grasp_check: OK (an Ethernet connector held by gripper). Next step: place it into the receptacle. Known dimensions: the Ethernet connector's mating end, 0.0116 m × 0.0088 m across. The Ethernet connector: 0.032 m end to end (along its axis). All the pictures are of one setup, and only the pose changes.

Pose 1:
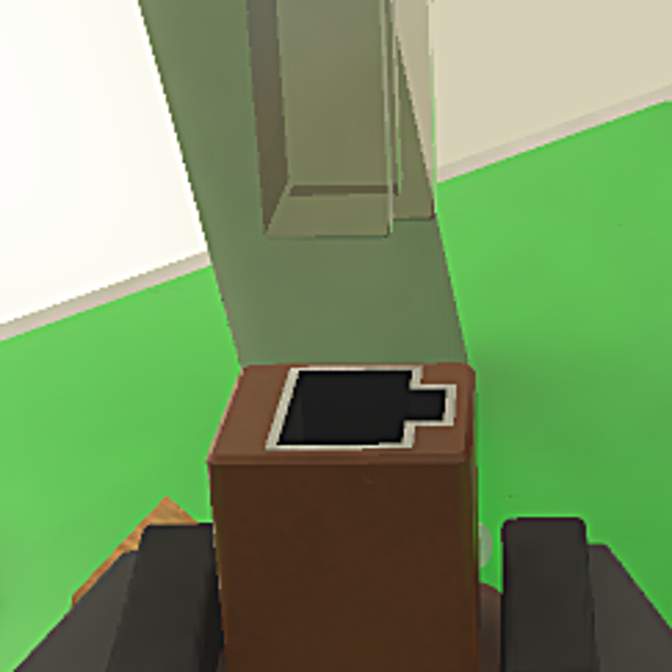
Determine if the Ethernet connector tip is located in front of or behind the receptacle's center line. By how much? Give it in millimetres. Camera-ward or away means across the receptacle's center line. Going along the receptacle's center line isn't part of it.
0.0 mm
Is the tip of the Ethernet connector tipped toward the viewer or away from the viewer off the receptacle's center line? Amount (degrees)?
0°
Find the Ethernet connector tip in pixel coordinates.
[336, 210]
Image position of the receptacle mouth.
[348, 406]
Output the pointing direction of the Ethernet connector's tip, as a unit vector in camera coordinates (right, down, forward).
[0.01, 0.87, 0.49]

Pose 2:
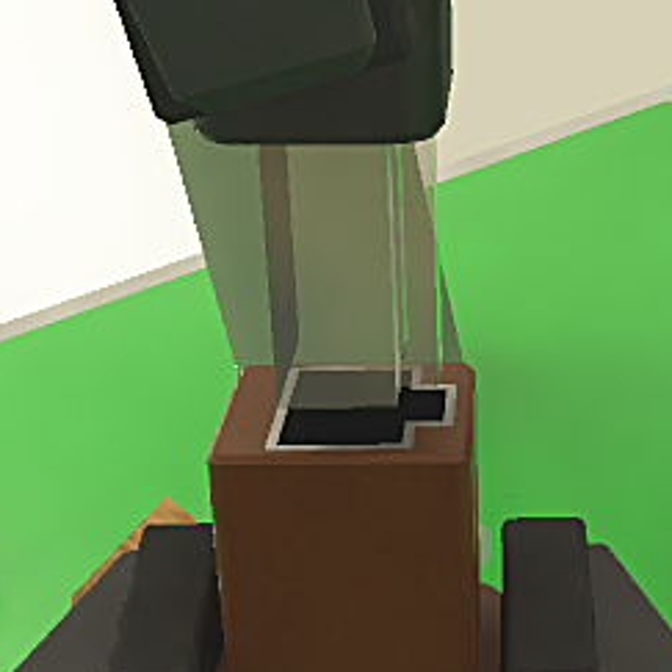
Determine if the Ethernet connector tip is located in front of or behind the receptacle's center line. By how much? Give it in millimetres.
0.0 mm
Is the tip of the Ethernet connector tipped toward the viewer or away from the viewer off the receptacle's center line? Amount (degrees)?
1° toward
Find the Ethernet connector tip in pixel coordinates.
[345, 374]
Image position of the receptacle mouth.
[348, 406]
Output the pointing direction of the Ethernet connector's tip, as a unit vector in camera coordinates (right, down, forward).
[0.01, 0.88, 0.48]

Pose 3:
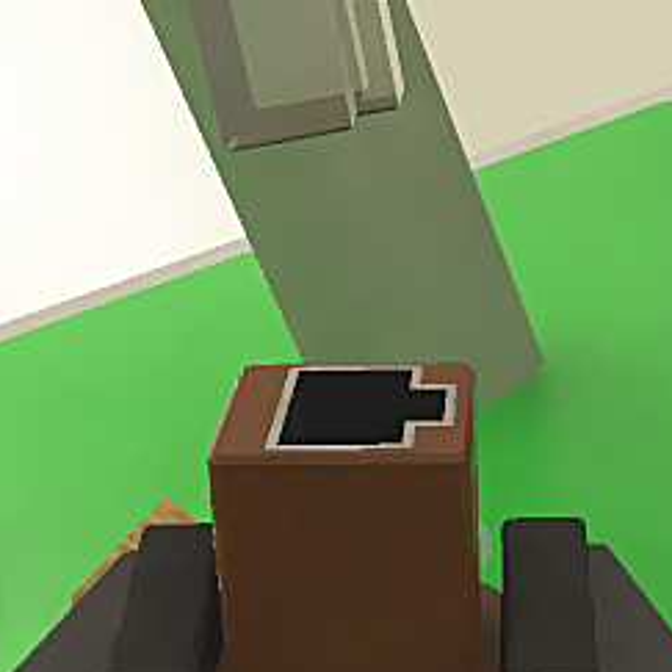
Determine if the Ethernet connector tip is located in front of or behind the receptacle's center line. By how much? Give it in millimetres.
1.0 mm in front
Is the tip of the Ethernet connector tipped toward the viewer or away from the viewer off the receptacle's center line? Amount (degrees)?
2° toward
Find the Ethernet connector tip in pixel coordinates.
[301, 119]
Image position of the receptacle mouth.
[348, 406]
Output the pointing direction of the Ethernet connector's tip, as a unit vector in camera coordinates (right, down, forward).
[0.18, 0.87, 0.46]

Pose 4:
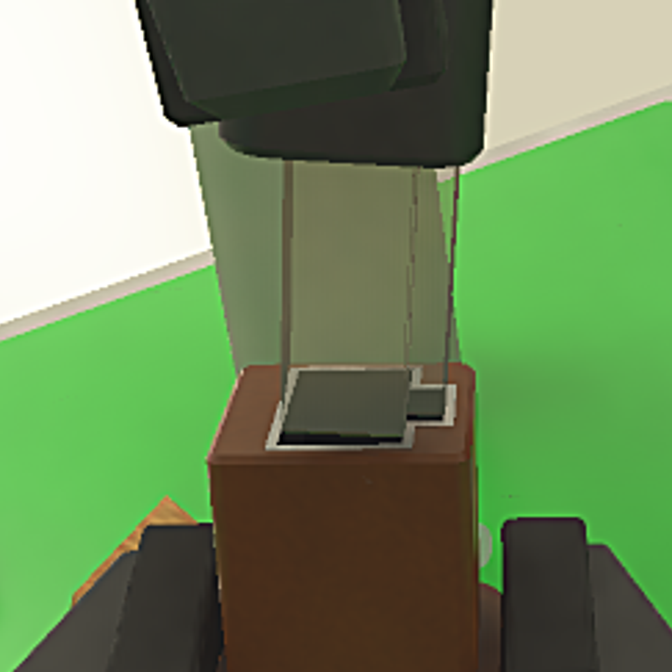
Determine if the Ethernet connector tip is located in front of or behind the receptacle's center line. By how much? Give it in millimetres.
4.6 mm in front
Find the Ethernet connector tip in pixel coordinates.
[345, 397]
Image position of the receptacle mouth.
[348, 406]
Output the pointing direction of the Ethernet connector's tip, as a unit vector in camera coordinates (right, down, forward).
[-0.07, 0.87, 0.49]

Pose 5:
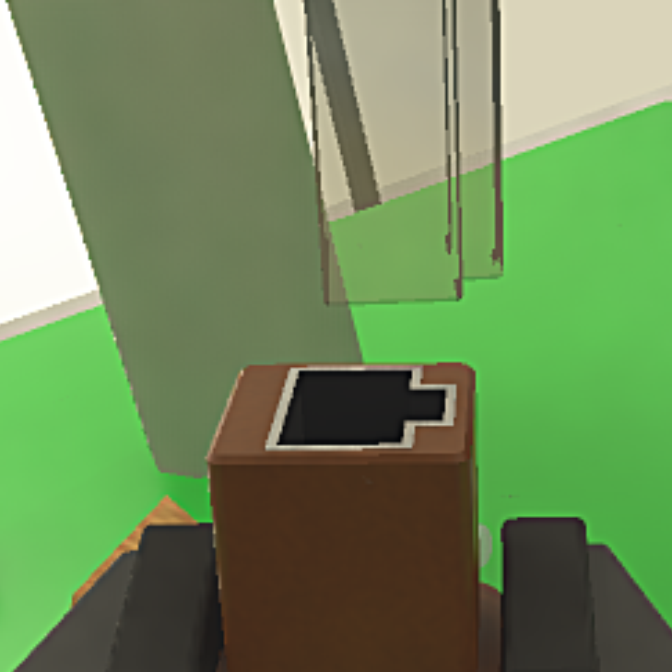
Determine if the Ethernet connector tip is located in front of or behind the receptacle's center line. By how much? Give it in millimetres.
10.9 mm in front
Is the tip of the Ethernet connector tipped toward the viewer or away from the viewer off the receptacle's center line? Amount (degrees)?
0°
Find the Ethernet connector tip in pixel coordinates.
[390, 270]
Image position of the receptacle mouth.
[348, 406]
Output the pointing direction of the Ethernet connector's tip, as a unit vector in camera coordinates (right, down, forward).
[0.01, 0.87, 0.48]

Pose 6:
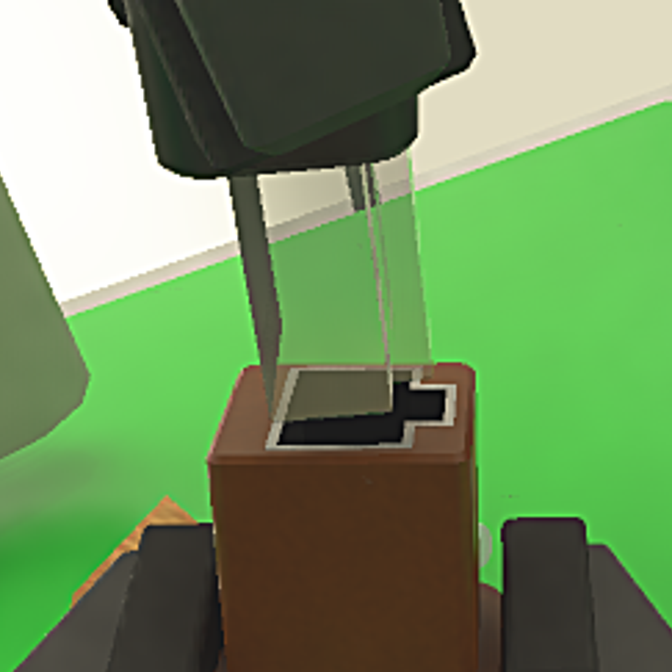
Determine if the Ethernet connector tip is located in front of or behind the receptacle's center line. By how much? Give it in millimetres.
2.4 mm in front
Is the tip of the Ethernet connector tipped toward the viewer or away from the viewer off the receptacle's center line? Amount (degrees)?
7° away
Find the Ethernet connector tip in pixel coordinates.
[335, 369]
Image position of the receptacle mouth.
[348, 406]
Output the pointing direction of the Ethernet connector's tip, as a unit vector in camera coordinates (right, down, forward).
[0.08, 0.79, 0.60]

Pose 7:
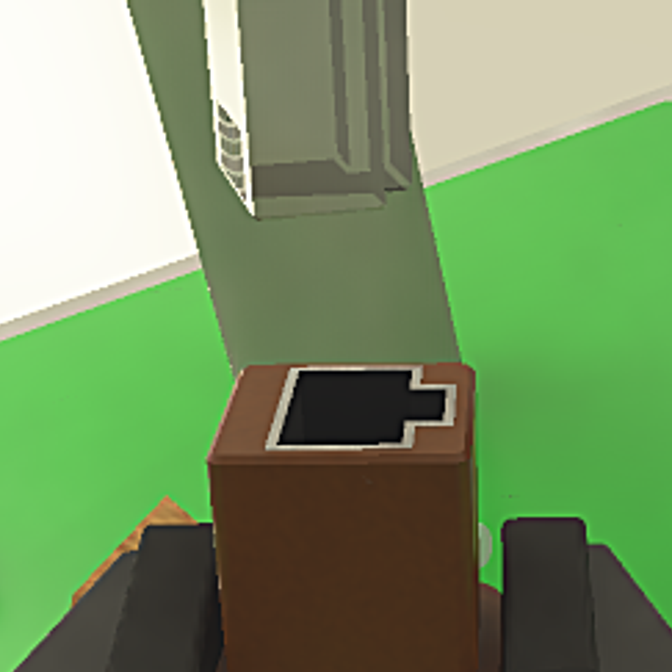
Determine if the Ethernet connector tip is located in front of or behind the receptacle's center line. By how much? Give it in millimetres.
5.3 mm in front
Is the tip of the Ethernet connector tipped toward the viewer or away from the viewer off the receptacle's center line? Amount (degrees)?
0°
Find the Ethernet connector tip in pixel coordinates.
[298, 188]
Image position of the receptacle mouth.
[348, 406]
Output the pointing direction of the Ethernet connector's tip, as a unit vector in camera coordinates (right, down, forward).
[0.01, 0.87, 0.49]

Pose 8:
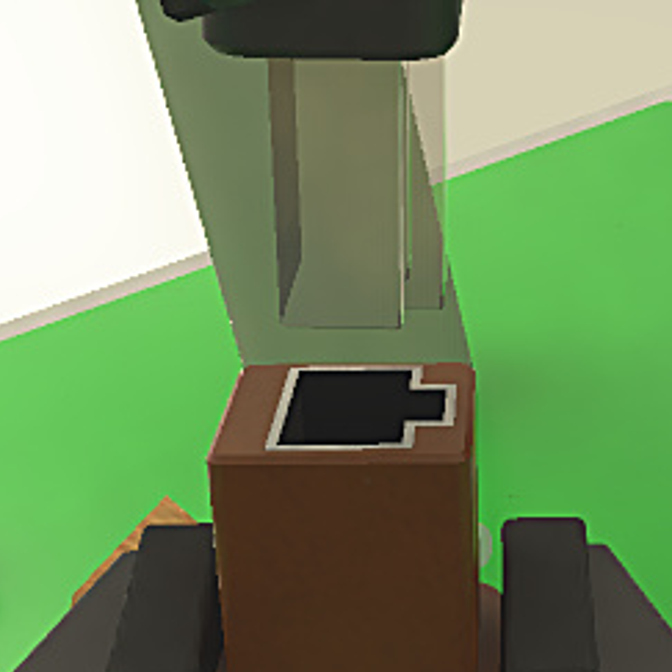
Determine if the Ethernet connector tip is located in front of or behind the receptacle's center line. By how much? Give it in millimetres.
1.5 mm behind
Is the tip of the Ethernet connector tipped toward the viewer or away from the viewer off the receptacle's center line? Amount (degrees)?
2° away
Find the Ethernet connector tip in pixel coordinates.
[349, 294]
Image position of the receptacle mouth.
[348, 406]
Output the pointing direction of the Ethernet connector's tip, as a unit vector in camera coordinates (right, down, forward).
[-0.02, 0.86, 0.52]
